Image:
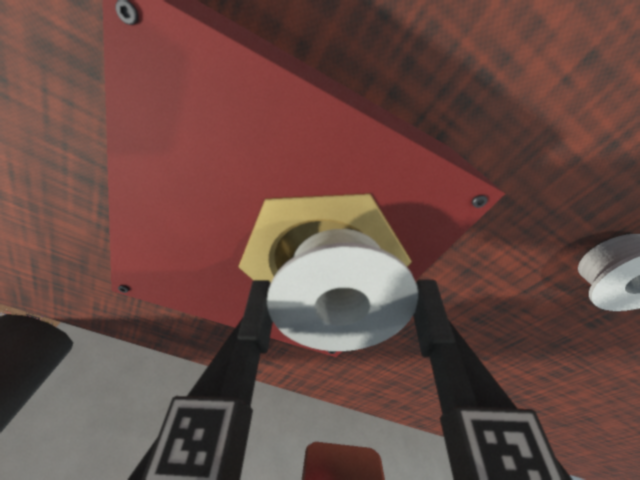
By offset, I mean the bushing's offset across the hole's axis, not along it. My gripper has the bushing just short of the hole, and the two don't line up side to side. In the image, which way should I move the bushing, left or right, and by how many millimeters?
Left, 6.0 mm
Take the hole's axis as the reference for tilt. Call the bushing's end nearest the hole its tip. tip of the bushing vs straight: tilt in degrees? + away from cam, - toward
+3°
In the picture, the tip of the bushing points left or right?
left
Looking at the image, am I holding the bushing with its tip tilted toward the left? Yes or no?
Yes
